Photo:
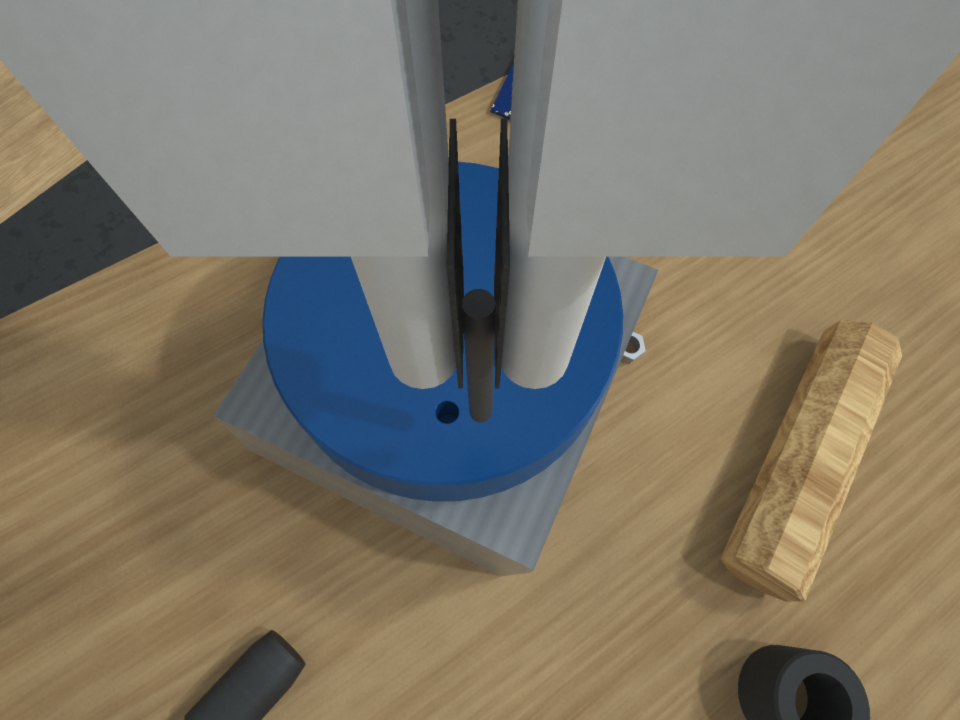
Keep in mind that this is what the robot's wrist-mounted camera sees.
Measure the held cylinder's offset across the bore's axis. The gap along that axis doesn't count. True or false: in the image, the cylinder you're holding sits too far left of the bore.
False
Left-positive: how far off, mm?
-7 mm
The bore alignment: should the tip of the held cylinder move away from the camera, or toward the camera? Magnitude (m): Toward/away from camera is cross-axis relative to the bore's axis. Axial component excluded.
away, 0.006 m
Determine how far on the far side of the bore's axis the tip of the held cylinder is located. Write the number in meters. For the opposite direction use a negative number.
-0.006
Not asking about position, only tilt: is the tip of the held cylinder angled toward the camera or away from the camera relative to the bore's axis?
toward
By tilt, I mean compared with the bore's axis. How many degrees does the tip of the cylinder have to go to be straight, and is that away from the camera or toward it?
2.5°, away from the camera
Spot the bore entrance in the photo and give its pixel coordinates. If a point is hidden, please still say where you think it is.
(447,412)
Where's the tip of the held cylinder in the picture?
(480,411)
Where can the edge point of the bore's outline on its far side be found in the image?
(446,400)
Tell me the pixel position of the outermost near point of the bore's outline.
(447,423)
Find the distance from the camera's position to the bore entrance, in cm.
14.4 cm
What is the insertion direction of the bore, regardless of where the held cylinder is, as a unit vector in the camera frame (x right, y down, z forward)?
[-0.01, 0.38, 0.93]
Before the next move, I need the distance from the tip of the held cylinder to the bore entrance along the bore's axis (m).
0.019 m
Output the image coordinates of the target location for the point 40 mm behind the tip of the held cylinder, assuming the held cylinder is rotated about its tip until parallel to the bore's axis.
(483,318)
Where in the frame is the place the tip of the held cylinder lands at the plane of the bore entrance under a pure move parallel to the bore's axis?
(480,438)
